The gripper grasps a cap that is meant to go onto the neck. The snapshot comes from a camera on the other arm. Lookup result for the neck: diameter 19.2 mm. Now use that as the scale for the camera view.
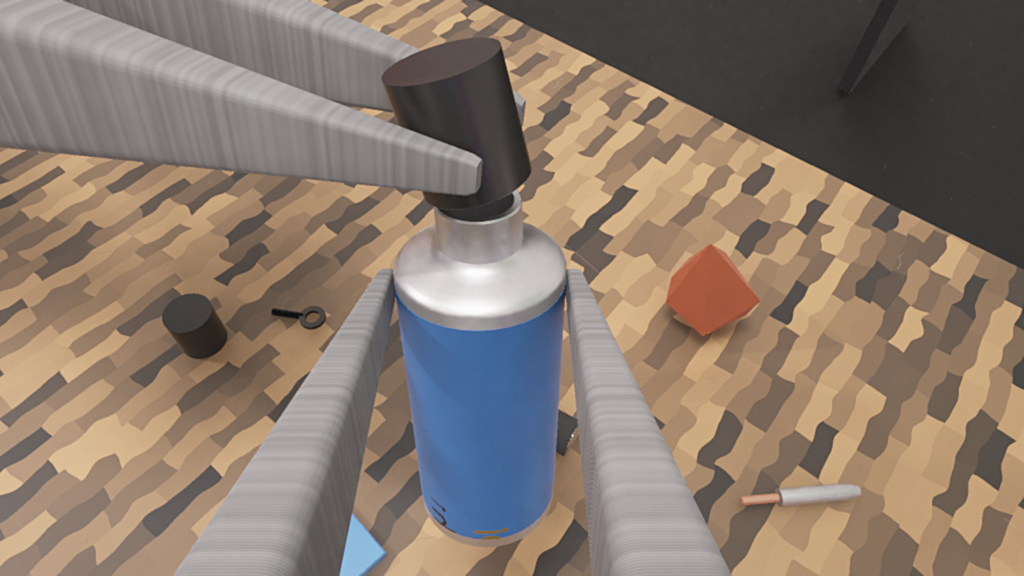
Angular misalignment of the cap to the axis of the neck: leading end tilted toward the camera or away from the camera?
Toward

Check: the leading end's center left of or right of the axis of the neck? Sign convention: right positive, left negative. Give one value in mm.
0.1

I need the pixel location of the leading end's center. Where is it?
(477, 180)

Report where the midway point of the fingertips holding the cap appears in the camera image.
(502, 143)

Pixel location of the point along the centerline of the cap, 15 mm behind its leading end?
(457, 114)

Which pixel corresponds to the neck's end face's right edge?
(522, 197)

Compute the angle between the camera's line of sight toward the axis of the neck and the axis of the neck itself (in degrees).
60

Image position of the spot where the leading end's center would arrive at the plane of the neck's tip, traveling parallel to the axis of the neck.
(478, 199)
